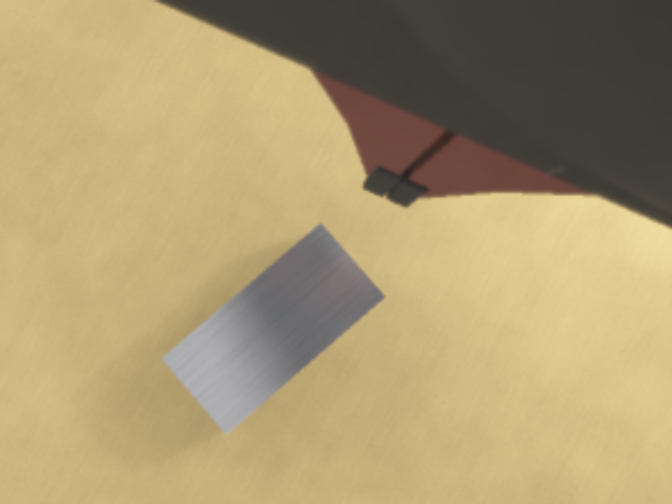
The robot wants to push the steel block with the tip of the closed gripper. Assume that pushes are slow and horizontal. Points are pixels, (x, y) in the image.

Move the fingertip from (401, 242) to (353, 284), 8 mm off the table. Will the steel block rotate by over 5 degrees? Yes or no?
No
